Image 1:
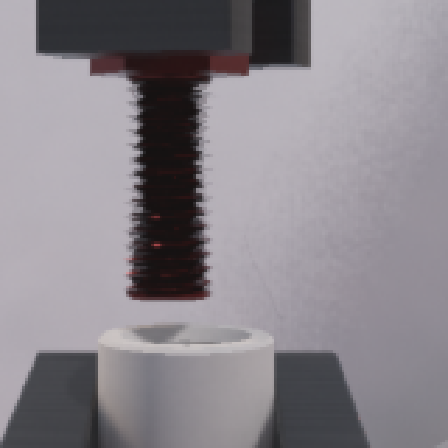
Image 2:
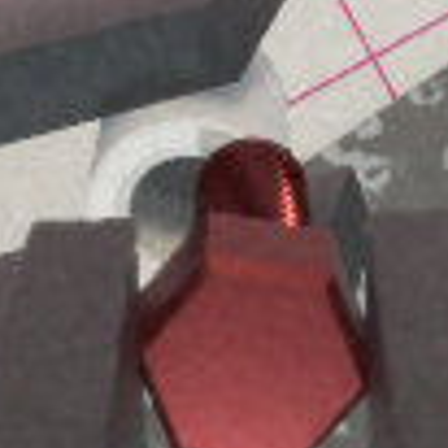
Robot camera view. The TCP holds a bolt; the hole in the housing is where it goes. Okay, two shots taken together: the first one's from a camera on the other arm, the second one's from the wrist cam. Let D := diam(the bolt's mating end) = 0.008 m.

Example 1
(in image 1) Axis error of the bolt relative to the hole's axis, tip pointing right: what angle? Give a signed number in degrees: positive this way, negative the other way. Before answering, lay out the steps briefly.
Tip at [168, 296]
20 mm back along its center line: [169, 73]
If it were straight, that would be at [169, 73]
The difference has a component of 0.0 px right
At about 11.16 px/mm, that's 0.0 / 11.16 = 0.0 mm
Its back end leans asin(0.0 / 20) = 0° that way
Final answer: 0
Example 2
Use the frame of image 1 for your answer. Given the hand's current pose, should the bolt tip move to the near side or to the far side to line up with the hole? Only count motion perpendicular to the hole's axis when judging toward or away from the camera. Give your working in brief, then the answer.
Image 1: tip at [168, 296], hole at [186, 334]
Image 2: tip at [251, 188], hole at [188, 220]
Let g be the gap along the axis, d the offset away from image 1's camera, and s the offset to the right in image 1
s ≈ -1.6 mm
In image 1 it looks 3.4 mm out along the axis: 0.99 g + 0.15 d = 3.4
In image 2 it looks 4.2 mm across the axis (right is positive): 0.9 d + 0.44 s = 4.2
Solving: g = 2.6 mm, d = 5.4 mm
Final answer: near side
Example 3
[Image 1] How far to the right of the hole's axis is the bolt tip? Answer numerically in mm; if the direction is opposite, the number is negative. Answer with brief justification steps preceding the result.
Tip at [168, 296], hole at [186, 334]
Gap along the axis ≈ 2.6 mm
Pushed straight in, it lands at [168, 325]
Its miss has a component of 18.0 px left
Scale that way ≈ 11.44 px/mm
Offset = 18.0 / 11.44 = 1.6 mm
Final answer: -1.6
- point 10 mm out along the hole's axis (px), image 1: [186, 217]
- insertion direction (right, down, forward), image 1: [0.00, 1.00, 0.00]
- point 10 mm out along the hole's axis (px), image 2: [184, 281]
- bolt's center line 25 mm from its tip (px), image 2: [252, 358]
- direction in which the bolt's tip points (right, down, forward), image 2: [0.00, -0.22, 0.97]
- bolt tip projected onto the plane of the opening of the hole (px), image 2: [251, 174]
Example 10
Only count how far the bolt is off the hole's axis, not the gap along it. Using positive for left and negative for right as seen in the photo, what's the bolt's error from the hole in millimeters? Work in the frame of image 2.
-4.3 mm
